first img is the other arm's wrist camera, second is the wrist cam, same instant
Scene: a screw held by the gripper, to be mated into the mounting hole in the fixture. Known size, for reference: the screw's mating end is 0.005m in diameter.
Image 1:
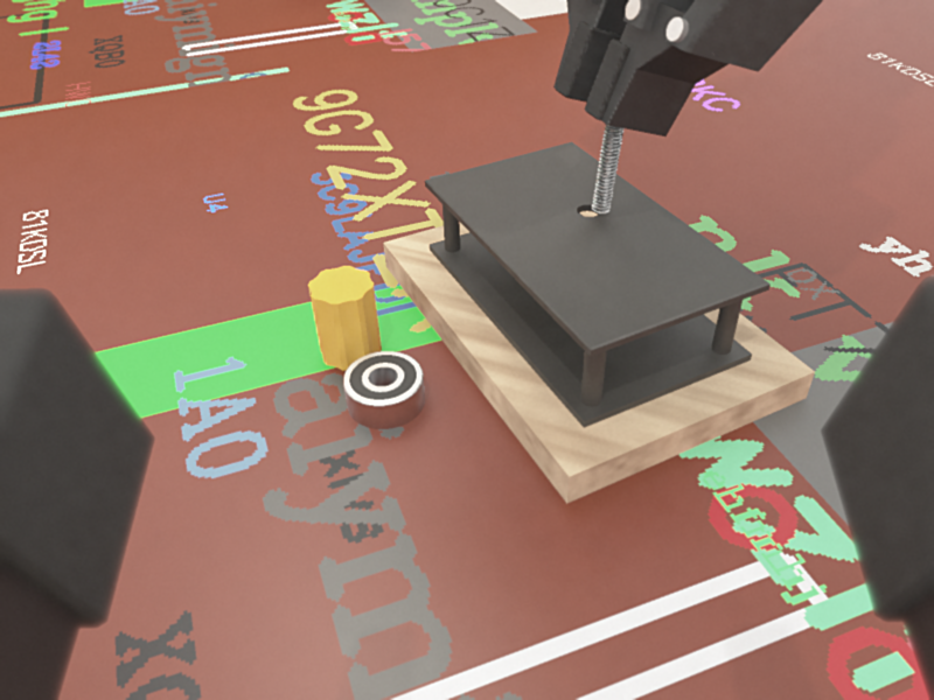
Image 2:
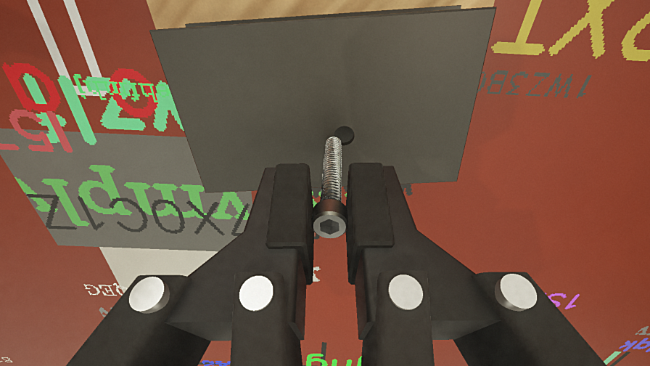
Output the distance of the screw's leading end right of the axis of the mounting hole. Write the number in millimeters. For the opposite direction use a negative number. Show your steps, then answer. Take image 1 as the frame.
Tip at (600, 209), mounting hole at (588, 210)
Gap along the axis ≈ 1.6 mm
Pushed straight in, it lands at (600, 214)
Its miss has a component of 12.1 px right
Scale that way ≈ 3.71 px/mm
Offset = 12.1 / 3.71 = 3.3 mm
Answer: 3.3
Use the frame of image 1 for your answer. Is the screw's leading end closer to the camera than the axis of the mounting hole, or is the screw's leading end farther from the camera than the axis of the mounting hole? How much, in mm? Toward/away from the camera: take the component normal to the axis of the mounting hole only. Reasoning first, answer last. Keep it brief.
Image 1: tip at (600, 209), mounting hole at (588, 210)
Image 2: tip at (333, 143), mounting hole at (344, 135)
Let g be the gap along the axis, d the offset away from image 1's camera, and s the offset to the right in image 1
s ≈ 3.3 mm
In image 1 it looks 0.5 mm out along the axis: 0.86 g + 0.5 d = 0.5
In image 2 it looks -3.5 mm across the axis (right is positive): 0.75 d - 0.66 s = -3.5
Solving: g = 1.6 mm, d = -1.8 mm
Answer: Closer, 1.8 mm
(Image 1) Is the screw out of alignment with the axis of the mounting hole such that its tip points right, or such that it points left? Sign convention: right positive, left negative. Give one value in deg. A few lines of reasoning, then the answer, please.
Tip at (600, 209)
20 mm back along its center line: (612, 141)
If it were straight, that would be at (606, 140)
The difference has a component of 5.4 px right
At about 3.98 px/mm, that's 5.4 / 3.98 = 1.4 mm
Its rear end leans asin(1.4 / 20) = 4° that way, so its tip points left
Answer: -4
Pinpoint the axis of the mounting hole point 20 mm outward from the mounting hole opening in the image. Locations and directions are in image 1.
(593, 142)
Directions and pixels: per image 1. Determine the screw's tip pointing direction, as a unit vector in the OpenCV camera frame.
[-0.04, 0.76, 0.65]
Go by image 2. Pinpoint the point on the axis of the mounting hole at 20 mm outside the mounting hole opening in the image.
(348, 168)
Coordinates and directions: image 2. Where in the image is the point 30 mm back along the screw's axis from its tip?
(330, 206)
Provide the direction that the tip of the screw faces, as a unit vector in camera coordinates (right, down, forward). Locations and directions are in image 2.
[0.05, -0.59, 0.81]
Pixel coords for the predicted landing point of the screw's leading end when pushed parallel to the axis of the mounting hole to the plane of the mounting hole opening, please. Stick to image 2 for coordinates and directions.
(333, 141)
